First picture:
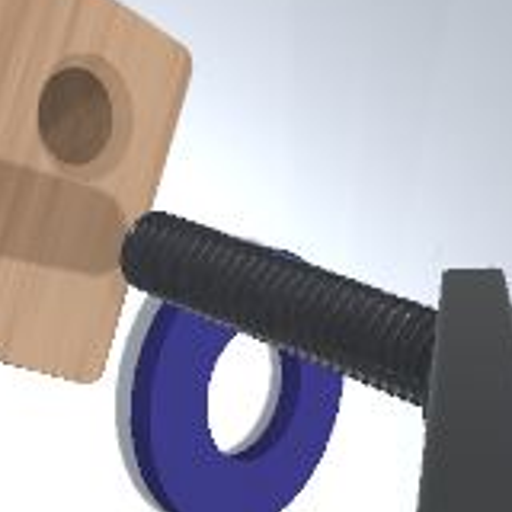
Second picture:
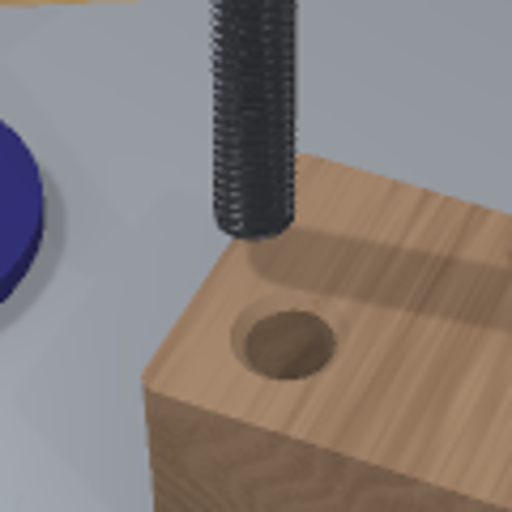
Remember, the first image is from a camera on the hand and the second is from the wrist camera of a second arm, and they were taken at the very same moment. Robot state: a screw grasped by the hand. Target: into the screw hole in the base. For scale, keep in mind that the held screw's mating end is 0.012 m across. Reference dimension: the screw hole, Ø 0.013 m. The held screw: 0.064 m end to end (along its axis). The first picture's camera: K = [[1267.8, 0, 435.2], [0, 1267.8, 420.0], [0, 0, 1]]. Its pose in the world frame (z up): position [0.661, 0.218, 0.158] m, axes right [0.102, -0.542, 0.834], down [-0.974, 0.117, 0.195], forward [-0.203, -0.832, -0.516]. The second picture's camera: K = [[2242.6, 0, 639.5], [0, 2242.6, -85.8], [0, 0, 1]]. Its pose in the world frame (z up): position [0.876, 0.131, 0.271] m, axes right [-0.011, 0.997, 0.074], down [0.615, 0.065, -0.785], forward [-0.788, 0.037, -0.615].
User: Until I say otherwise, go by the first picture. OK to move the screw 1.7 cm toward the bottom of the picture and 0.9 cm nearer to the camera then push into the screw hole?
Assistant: No. That move goes the wrong way. Swing the screw's rear end 8 degrees toward the top of the picture, pivoting on its tip. Move the screw 1.7 cm toward the top of the picture and 0.9 cm nearer to the camera. Then slide it straight in.

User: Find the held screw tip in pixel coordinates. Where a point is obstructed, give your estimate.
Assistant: x=150, y=250

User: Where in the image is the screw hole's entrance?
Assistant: x=86, y=117

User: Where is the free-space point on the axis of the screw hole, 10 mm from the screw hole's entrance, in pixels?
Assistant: x=140, y=123

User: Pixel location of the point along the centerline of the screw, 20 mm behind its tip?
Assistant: x=256, y=291

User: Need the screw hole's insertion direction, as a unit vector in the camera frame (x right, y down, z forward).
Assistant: [-0.83, -0.20, 0.52]

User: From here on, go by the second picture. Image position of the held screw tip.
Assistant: x=254, y=217

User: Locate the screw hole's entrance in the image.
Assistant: x=290, y=335

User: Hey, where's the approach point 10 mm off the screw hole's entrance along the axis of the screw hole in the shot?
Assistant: x=288, y=287

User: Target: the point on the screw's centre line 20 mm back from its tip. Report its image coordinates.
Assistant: x=254, y=105

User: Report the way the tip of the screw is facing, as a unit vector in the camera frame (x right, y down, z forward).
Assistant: [-0.09, 0.87, 0.49]

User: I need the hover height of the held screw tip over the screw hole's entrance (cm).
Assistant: 0.6 cm

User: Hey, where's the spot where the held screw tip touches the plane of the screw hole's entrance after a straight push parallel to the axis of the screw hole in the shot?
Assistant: x=255, y=244

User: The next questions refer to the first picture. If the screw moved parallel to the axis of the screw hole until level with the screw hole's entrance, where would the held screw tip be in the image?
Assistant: x=121, y=245

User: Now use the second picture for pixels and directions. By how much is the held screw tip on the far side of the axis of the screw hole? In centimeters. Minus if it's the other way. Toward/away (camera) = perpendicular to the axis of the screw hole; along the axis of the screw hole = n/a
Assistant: 1.8

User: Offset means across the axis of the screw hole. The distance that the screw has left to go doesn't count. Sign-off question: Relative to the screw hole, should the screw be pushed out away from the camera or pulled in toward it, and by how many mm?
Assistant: In toward the camera, 18 mm

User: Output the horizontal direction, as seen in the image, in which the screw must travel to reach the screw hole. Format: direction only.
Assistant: right
